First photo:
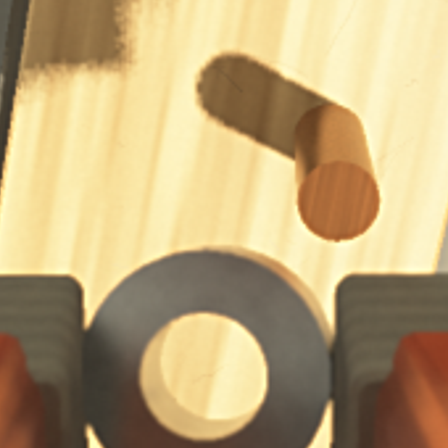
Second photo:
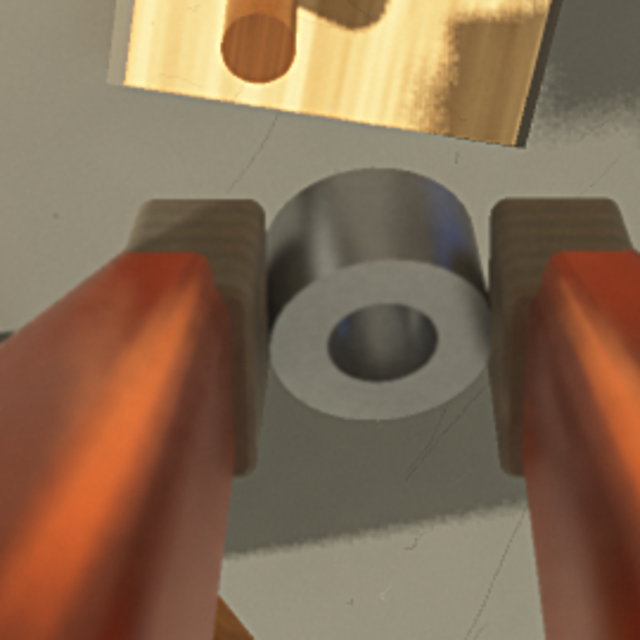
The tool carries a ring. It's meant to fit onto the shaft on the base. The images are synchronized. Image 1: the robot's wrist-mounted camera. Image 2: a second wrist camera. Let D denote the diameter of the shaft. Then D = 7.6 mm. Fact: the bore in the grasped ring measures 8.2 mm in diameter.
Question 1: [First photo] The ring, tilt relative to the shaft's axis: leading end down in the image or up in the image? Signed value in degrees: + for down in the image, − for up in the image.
13
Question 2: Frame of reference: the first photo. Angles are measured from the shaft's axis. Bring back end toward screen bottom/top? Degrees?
Toward screen bottom, 13°
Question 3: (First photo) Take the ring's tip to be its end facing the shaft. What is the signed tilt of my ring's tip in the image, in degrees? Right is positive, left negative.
4°
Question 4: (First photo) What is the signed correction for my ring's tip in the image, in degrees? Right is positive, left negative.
-4°
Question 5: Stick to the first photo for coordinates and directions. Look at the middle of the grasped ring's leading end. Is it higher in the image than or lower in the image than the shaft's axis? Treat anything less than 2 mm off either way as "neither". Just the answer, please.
neither
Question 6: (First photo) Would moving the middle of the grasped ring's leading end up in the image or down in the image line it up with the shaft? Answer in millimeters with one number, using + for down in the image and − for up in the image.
-1.1
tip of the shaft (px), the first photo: [338, 201]
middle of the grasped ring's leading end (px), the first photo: [218, 361]
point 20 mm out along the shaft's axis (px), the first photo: [347, 259]
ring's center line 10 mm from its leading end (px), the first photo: [204, 375]
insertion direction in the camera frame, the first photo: [0.07, -0.31, 0.95]
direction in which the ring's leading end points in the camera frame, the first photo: [0.14, -0.08, 0.99]
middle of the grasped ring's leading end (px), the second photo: [368, 247]
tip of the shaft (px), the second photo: [258, 49]
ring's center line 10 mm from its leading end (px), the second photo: [382, 338]
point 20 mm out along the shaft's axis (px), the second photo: [252, 133]
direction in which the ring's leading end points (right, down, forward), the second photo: [-0.07, -0.67, 0.74]
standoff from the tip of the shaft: 43.7 mm
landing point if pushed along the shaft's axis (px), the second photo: [357, 38]
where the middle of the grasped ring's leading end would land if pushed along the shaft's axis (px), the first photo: [230, 211]
